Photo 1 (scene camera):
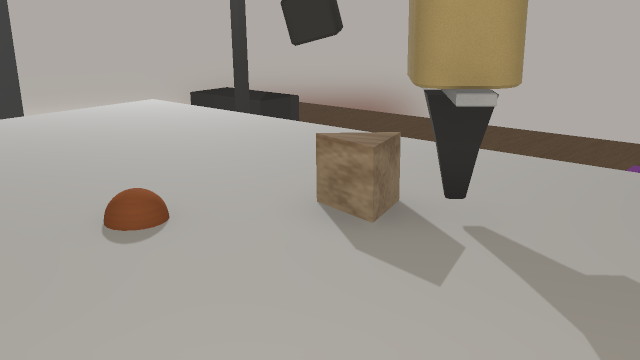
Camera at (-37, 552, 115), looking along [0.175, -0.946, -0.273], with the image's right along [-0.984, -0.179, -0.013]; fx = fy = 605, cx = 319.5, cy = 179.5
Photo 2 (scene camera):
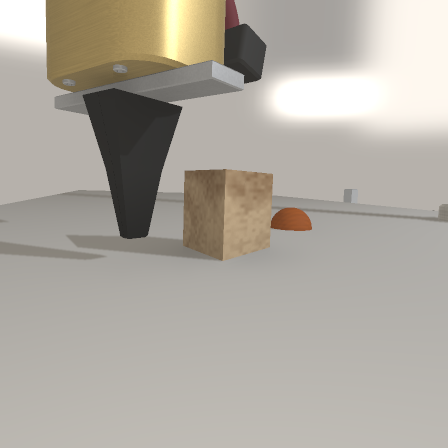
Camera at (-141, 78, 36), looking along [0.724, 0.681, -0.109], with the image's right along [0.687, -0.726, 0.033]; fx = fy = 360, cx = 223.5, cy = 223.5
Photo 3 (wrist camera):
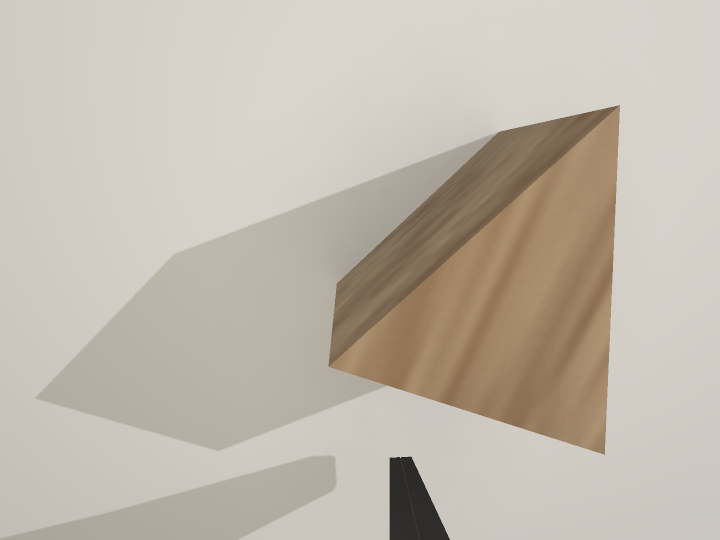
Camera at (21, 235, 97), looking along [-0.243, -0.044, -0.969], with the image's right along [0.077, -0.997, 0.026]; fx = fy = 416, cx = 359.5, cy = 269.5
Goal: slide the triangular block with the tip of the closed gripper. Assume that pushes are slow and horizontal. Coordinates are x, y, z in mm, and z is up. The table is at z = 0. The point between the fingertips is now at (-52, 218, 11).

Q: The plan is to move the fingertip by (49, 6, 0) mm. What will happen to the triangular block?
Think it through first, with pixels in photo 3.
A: The push goes from (400, 474) to (393, 280).
In photo 3, it goes mostly up.
The center of mass is at (471, 280). Projected to the push's height, it's at (457, 267).
The push's line passes left of the center of mass.
Pushing up, left of the center of mass, turns it clockwise.
Answer: It slides, and turns clockwise by about 40° (seen from above).

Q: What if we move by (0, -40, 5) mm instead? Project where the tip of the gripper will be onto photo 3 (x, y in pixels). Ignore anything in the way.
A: (568, 496)

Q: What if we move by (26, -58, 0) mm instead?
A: (653, 390)
